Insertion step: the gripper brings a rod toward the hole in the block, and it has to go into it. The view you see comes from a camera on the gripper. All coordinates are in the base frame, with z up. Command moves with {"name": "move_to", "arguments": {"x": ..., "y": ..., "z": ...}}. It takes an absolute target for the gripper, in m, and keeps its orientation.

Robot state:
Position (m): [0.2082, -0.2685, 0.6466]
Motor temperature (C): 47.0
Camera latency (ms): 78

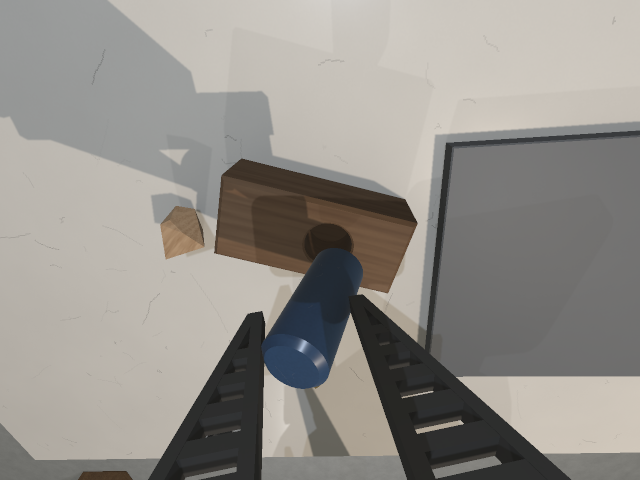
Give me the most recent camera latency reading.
78 ms

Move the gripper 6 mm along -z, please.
{"name": "move_to", "arguments": {"x": 0.2082, "y": -0.2685, "z": 0.6406}}

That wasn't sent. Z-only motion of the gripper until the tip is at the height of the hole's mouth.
{"name": "move_to", "arguments": {"x": 0.2082, "y": -0.2685, "z": 0.6358}}
